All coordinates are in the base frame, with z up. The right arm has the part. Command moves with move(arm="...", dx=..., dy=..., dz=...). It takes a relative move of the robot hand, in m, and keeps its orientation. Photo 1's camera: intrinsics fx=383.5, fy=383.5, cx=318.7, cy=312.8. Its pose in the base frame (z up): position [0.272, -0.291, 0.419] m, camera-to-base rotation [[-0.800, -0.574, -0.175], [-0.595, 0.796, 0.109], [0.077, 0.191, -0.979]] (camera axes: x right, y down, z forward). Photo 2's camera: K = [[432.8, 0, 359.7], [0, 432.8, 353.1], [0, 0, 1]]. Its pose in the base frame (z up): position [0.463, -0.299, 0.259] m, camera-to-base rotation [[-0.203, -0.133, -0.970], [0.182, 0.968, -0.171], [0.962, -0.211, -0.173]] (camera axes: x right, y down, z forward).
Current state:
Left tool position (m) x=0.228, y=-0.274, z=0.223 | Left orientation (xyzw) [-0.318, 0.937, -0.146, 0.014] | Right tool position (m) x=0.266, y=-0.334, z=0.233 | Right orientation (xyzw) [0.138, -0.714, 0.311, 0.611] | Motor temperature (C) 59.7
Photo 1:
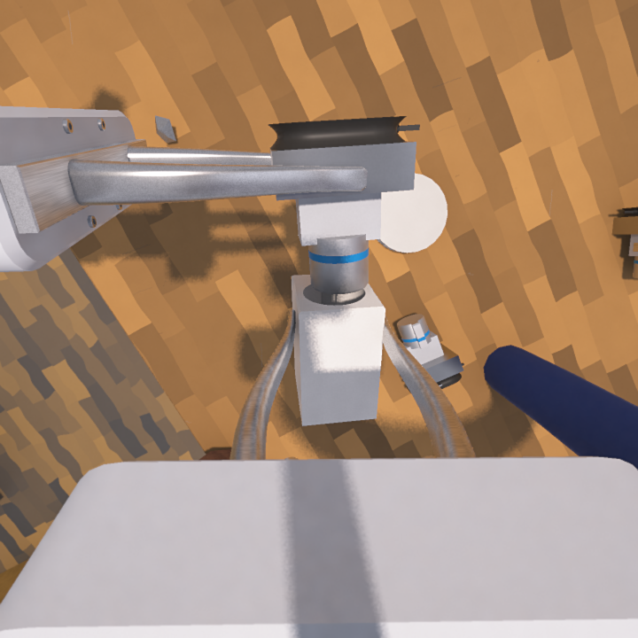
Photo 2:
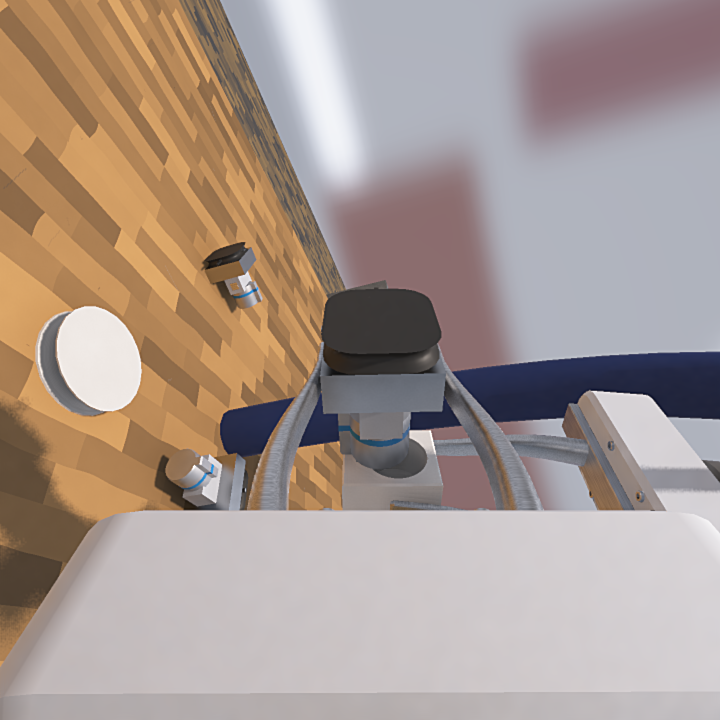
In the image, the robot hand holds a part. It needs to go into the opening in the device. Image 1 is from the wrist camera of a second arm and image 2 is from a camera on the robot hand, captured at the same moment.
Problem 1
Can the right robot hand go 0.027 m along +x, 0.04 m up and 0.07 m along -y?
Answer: move(arm="right", dx=0.027, dy=-0.070, dz=0.040)

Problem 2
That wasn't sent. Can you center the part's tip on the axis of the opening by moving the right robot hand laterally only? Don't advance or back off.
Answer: move(arm="right", dx=0.002, dy=0.004, dz=0.008)
